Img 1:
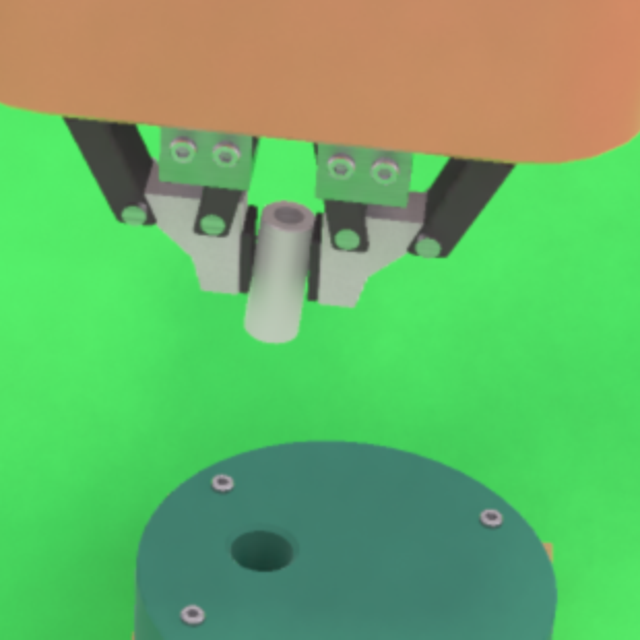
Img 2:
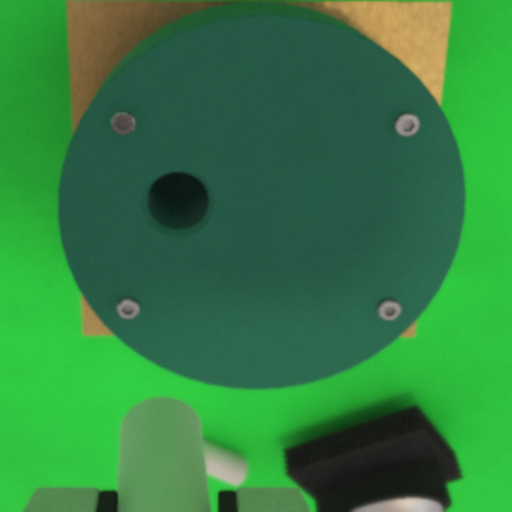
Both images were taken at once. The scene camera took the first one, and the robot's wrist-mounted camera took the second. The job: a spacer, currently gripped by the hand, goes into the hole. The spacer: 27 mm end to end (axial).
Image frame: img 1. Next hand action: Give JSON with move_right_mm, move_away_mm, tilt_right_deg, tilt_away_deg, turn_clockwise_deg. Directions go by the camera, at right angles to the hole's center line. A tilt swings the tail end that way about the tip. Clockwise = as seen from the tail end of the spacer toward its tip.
{"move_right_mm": 0.9, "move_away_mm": 6.0, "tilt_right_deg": -4, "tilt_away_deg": 1, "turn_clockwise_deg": 0}
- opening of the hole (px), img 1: (262, 547)
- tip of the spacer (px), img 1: (271, 326)
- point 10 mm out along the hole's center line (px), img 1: (264, 510)
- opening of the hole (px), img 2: (177, 203)
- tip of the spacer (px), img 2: (160, 431)
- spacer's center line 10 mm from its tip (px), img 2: (163, 492)
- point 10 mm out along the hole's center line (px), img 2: (176, 222)
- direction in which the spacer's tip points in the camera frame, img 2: [-0.08, -0.29, 0.95]
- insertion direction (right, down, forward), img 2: [0.00, -0.29, 0.96]
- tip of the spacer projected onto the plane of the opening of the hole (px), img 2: (175, 229)
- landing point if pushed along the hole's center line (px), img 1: (256, 565)
